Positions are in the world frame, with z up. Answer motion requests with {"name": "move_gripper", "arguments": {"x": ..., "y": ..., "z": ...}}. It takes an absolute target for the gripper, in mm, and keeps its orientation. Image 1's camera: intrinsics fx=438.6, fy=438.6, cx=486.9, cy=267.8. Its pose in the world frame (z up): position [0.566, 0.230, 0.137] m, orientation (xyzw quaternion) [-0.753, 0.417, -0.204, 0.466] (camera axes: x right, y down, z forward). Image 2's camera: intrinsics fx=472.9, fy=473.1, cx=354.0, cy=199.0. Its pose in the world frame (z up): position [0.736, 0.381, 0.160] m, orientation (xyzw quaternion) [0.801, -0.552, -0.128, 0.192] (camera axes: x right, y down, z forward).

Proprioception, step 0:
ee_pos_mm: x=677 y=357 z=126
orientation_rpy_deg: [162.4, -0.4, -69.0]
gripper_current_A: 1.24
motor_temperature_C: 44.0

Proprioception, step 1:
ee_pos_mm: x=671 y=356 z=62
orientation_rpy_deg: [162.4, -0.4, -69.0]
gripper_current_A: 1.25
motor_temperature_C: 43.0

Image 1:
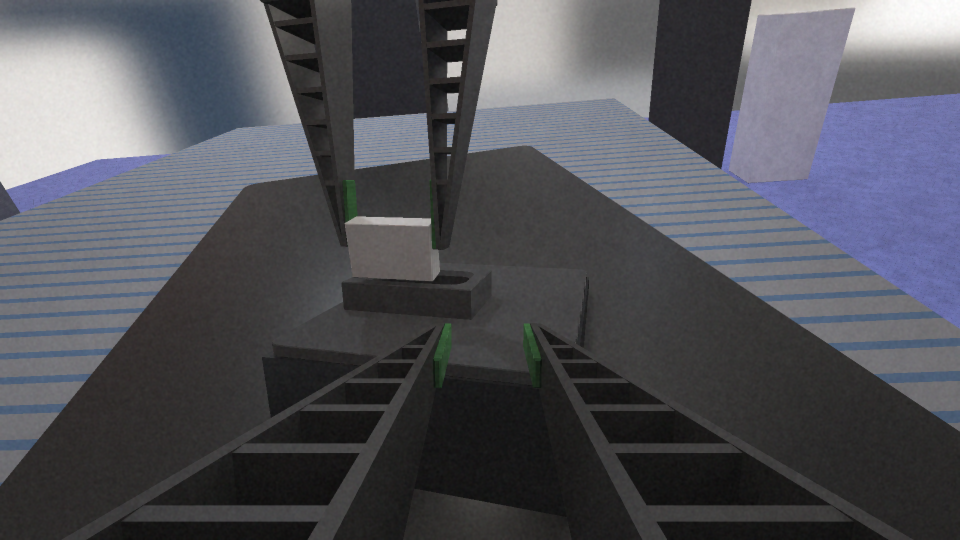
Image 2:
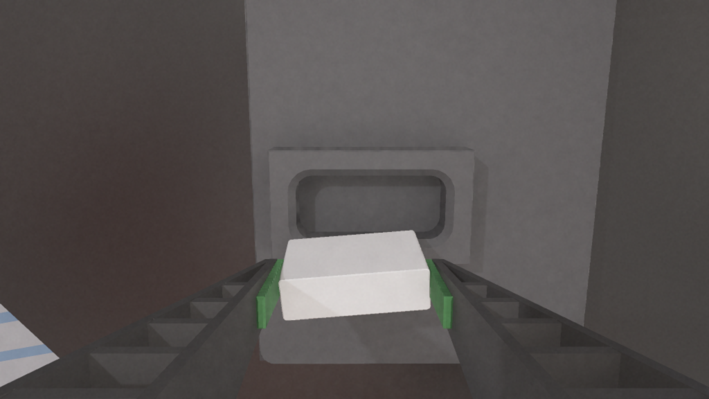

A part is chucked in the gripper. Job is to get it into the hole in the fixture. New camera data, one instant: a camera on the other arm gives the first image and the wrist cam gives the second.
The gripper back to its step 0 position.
{"name": "move_gripper", "arguments": {"x": 677, "y": 357, "z": 126}}
